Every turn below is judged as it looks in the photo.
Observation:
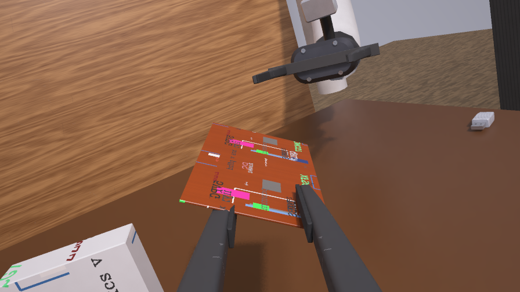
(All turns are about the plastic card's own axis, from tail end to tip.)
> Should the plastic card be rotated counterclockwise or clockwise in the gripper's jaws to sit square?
counterclockwise
